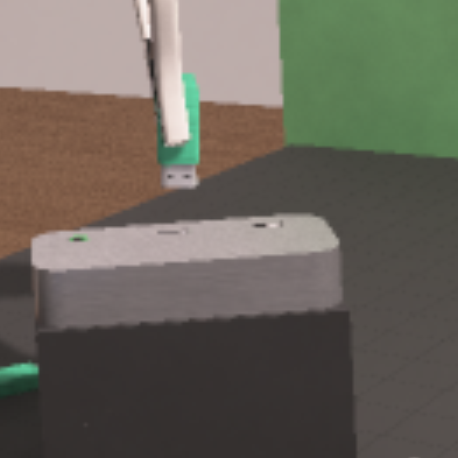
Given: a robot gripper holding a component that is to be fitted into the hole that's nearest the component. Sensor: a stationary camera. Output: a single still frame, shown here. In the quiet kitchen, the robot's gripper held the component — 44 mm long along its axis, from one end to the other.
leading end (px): (178, 185)
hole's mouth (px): (173, 232)
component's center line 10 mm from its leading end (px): (178, 160)
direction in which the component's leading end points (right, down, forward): [0.02, 0.99, 0.12]
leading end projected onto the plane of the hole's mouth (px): (181, 231)

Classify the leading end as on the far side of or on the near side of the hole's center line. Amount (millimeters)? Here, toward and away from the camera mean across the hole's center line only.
Unclear from this view: probably between 6.0 mm to the near side and 16.0 mm to the far side. I'd look again from closer, or from another side.

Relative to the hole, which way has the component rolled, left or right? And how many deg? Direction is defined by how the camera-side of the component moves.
Unclear from this view: probably between 33° left and 13° right. I'd look again from closer, or from another side.
